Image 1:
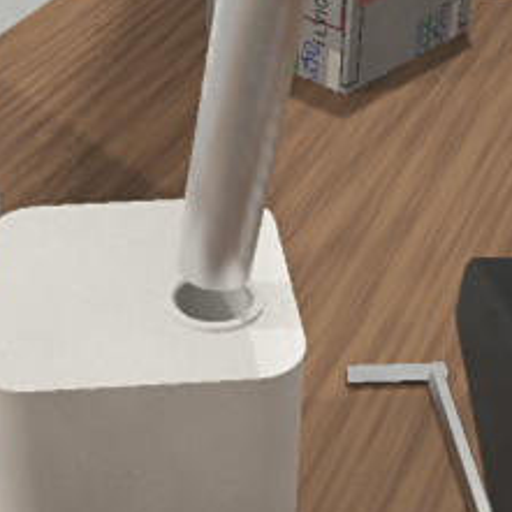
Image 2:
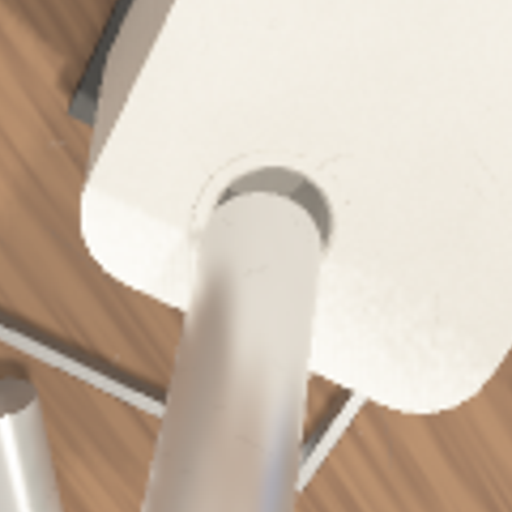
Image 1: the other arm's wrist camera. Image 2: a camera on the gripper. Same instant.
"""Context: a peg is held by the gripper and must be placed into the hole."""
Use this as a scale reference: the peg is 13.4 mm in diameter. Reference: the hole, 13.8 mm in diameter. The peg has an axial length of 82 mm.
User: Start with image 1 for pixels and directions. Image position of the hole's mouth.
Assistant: (214, 295)
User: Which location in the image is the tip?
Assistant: (213, 265)
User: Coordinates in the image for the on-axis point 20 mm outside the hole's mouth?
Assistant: (214, 200)
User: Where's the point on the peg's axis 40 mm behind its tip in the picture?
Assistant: (250, 61)
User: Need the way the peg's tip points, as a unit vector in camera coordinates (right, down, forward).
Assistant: [-0.12, 0.83, 0.55]
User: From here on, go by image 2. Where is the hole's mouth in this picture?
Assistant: (270, 228)
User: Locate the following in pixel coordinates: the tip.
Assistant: (261, 247)
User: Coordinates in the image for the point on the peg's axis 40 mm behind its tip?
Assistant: (226, 462)
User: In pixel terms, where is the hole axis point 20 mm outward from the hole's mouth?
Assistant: (276, 304)
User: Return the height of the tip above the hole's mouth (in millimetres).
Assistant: 8 mm
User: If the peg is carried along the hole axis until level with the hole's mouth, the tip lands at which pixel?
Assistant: (259, 220)
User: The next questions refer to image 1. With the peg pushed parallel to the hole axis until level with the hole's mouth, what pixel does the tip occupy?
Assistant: (213, 301)
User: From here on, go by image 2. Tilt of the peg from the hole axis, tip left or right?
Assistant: Right
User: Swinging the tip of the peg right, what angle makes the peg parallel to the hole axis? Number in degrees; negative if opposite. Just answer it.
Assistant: -6
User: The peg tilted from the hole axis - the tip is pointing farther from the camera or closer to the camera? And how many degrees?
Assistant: Closer, 5°
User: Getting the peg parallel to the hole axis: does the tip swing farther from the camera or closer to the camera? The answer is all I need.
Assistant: Farther
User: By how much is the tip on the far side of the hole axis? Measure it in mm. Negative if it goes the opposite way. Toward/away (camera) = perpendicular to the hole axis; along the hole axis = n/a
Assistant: -1
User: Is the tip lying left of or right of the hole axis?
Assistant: Left
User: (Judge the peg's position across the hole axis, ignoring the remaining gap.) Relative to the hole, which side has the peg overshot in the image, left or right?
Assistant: Left
